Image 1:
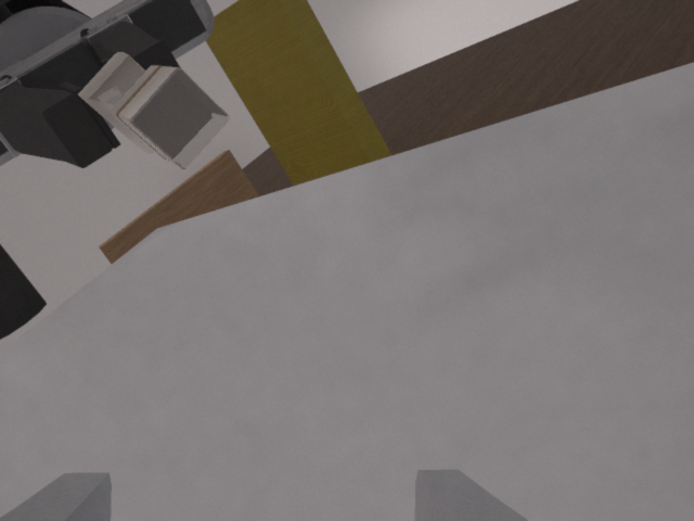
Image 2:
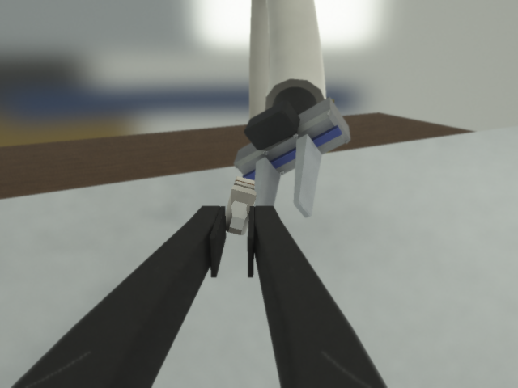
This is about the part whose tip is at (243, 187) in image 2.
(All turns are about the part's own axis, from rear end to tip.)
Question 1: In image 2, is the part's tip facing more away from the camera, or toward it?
away
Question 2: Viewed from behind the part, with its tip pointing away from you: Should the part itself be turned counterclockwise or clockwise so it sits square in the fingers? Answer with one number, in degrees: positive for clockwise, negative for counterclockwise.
-15
